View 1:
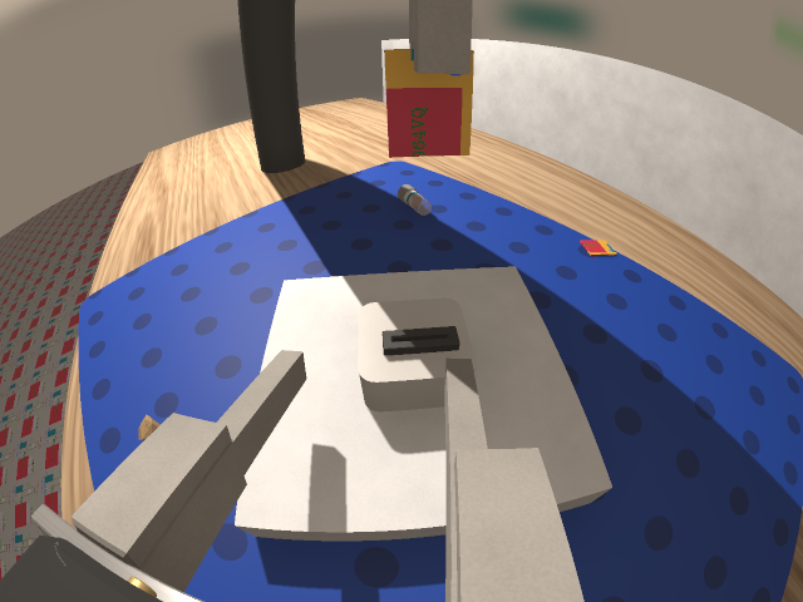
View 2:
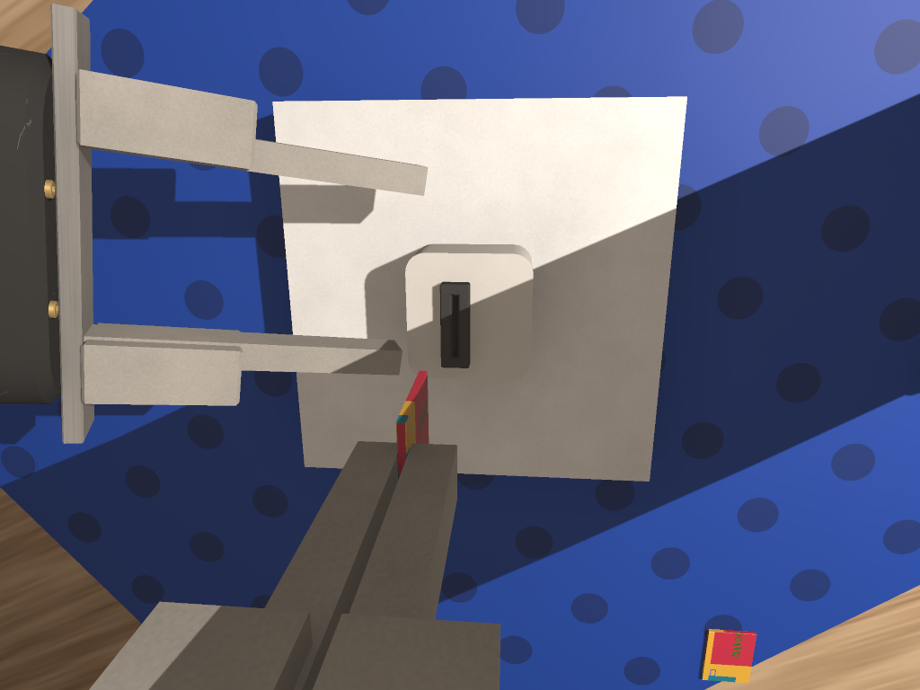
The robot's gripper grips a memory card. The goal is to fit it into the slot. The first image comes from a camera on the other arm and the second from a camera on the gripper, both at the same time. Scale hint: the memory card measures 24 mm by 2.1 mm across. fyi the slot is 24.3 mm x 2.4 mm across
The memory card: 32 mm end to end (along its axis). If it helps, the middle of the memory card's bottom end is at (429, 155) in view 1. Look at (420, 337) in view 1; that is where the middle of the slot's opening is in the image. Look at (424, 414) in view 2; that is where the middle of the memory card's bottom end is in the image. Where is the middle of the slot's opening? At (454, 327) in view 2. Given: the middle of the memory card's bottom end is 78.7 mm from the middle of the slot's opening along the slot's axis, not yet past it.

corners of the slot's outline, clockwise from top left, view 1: (392, 336), (447, 332), (448, 337), (392, 341)
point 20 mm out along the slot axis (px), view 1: (421, 302)
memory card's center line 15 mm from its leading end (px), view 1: (429, 106)
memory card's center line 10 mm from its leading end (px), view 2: (418, 430)
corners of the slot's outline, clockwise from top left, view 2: (451, 295), (457, 295), (458, 357), (451, 357)
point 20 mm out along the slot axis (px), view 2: (449, 342)
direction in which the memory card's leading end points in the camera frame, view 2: [0.09, -0.29, 0.95]
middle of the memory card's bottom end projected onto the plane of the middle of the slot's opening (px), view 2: (454, 330)
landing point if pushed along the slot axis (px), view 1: (423, 336)
